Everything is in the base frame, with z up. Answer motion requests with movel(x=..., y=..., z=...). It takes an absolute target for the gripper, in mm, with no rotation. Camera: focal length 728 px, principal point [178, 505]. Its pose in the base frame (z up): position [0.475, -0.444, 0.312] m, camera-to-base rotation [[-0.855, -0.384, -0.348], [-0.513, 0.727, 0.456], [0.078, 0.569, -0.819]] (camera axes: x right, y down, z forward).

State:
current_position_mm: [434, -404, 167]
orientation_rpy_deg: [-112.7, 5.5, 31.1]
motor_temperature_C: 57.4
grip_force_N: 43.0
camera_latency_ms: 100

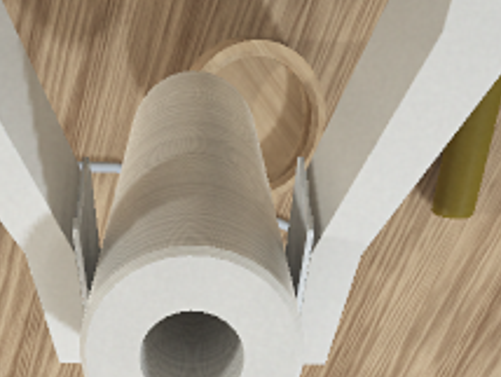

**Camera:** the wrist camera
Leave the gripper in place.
movel(x=434, y=-404, z=167)
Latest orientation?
[-112.7, 5.5, 31.1]
